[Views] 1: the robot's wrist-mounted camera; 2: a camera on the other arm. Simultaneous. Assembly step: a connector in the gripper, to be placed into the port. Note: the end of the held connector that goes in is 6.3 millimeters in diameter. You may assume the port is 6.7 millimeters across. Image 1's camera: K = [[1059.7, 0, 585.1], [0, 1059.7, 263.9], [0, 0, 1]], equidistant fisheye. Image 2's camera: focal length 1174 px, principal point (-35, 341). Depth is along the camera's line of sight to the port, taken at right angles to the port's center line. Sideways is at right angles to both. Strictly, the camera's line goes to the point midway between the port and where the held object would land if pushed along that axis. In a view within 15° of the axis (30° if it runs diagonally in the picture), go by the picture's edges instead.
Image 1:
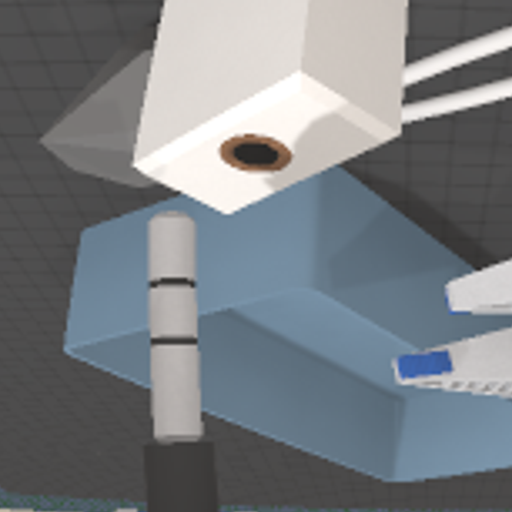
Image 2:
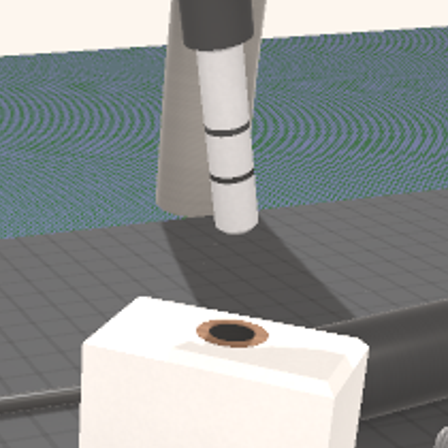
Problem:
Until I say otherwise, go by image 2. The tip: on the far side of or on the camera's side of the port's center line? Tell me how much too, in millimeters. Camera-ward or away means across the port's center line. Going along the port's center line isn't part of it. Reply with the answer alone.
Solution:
11 mm to the far side
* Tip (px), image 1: (171, 215)
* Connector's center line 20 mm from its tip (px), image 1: (174, 366)
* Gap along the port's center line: 13 mm
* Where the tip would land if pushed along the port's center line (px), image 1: (183, 133)
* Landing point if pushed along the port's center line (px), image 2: (230, 305)
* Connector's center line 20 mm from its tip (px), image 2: (225, 104)
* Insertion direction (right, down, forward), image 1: [-0.05, -0.91, 0.42]
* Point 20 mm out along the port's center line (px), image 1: (242, 283)
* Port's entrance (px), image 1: (255, 154)
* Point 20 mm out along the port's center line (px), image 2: (244, 202)
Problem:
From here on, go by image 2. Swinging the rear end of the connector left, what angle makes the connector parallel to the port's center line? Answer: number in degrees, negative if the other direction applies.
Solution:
-9
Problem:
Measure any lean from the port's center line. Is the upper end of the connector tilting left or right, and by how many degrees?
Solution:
Left, 9 degrees
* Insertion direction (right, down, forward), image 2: [0.01, 0.91, 0.41]
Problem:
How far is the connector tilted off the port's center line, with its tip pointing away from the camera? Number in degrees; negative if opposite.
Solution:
+11
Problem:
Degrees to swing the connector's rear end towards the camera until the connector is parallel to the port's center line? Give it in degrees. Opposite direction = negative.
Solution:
-11
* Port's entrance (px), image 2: (232, 332)
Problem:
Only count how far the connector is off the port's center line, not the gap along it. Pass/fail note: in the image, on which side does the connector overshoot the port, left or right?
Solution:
Left
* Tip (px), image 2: (237, 227)
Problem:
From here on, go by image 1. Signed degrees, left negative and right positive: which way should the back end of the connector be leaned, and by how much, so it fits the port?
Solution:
-8°
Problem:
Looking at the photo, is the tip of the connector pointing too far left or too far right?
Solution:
It's pointing too far left.
